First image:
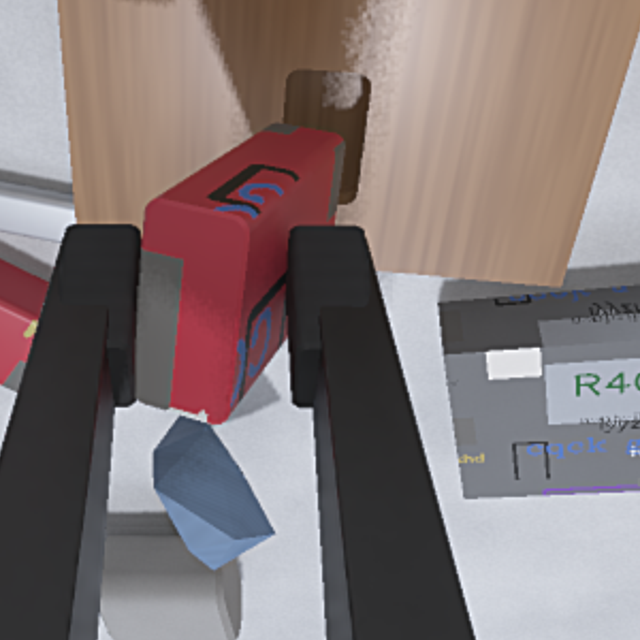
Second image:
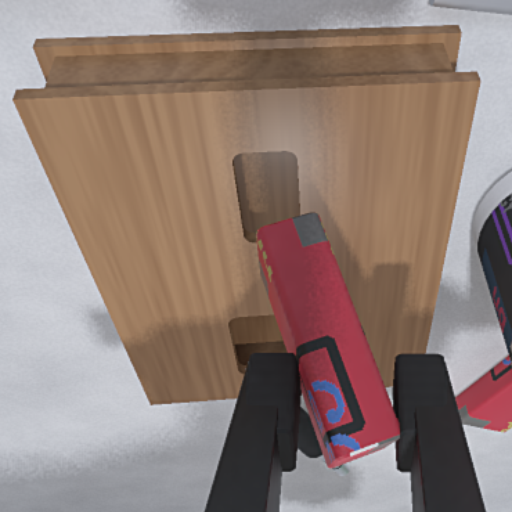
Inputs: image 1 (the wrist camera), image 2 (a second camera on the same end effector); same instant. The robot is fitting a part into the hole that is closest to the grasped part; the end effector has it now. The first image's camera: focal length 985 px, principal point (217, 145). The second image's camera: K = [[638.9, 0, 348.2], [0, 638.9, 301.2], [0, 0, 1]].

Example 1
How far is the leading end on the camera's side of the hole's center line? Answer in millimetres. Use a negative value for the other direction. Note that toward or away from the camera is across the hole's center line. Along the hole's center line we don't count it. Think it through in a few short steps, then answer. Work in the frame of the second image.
The second image: leading end at (287, 245), hole at (269, 200)
The first image: leading end at (296, 207), hole at (322, 140)
Let g be the gap along the axis, d the offset away from the second image's camera, and s the offset to the right in the second image
s ≈ 3.2 mm
In the second image it looks 8.6 mm out along the axis: 0.67 g + 0.74 d - 0.01 s = 8.6
In the first image it looks 9.9 mm out along the axis: 0.57 g - 0.82 d - 0.07 s = 9.9
Solving: g = 15.0 mm, d = -1.9 mm
So: 1.9
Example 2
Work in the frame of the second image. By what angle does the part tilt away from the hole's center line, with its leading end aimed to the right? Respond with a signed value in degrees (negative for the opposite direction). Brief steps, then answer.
Leading end at (287, 245)
30 mm back along its center line: (339, 389)
If it were straight, that would be at (294, 376)
The difference has a component of 48.2 px to the right
At about 5.76 px/mm, that's 48.2 / 5.76 = 8.4 mm
Its rear end leans asin(8.4 / 30) = 16° that way, so its leading end points to the left
So: -16
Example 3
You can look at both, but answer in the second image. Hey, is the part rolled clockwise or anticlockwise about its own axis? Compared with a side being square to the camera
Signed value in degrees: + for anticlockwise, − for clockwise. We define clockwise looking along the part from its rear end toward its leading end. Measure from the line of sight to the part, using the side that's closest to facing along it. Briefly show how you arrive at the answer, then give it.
Across its leading end, its midline runs from (259, 253) to (313, 237)
Square to the camera, that would run from (260, 254) to (313, 235)
So it's rolled about 8° clockwise
So: -8
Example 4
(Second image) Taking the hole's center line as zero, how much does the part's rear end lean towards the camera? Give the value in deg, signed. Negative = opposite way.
-21
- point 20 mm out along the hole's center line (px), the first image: (319, 222)
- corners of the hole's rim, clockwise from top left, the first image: (286, 67), (373, 74), (355, 206), (277, 199)
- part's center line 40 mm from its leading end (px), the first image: (193, 307)
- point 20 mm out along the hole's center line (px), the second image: (271, 271)
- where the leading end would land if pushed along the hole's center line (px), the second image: (284, 192)
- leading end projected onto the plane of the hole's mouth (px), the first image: (301, 147)
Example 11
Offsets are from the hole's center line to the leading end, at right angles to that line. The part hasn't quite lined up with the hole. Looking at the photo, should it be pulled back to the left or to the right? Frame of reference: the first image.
It should be pulled back to the right.
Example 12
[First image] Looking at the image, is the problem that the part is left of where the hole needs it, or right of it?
It's left of it.
